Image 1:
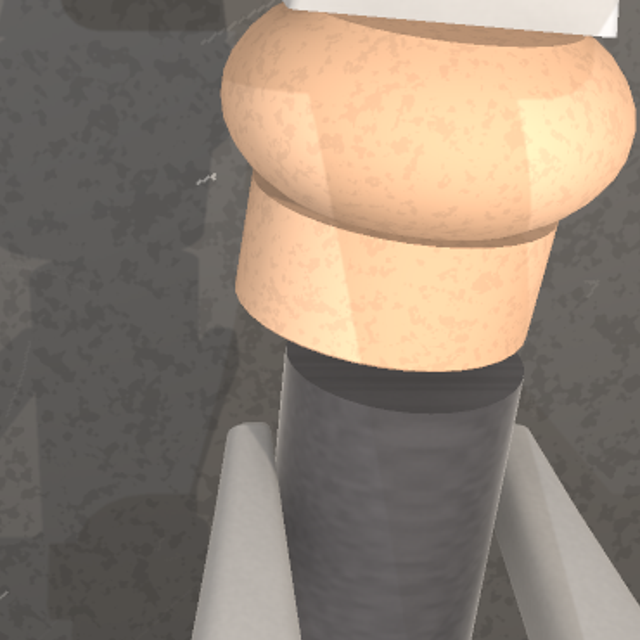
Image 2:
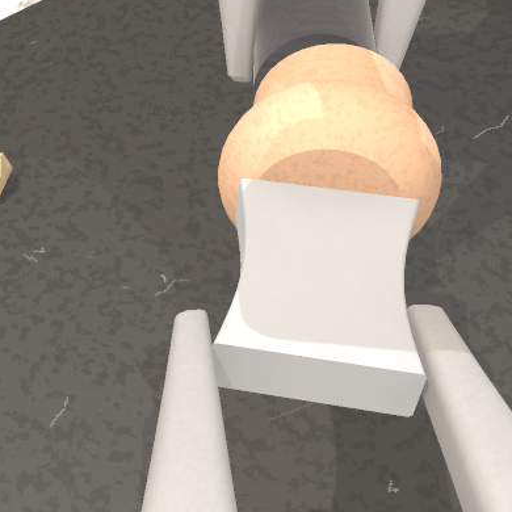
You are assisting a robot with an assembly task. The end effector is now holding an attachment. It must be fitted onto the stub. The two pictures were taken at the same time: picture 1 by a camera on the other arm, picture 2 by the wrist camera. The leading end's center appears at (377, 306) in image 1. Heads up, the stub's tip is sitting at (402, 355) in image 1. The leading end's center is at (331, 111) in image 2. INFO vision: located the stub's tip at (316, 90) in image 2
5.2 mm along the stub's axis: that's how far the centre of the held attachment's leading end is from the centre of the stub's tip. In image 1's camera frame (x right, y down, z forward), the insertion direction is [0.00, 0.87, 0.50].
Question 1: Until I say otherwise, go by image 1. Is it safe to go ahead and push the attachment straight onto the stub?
No. Tilt the attachment's rear end 4° to the left and 2° nearer to the camera, pivoting on its leading end. Shift the attachment 3.4 mm to the right and 0.8 mm nearer to the camera. Then guide it straight on.
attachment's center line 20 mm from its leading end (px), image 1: (416, 129)
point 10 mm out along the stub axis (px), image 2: (317, 117)
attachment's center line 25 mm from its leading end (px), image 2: (325, 187)
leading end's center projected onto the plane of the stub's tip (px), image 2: (329, 97)
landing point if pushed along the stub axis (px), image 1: (372, 348)
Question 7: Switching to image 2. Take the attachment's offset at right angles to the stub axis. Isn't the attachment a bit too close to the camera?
No
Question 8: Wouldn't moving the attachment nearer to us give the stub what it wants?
Yes
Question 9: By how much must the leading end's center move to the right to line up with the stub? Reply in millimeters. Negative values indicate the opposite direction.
-2.6
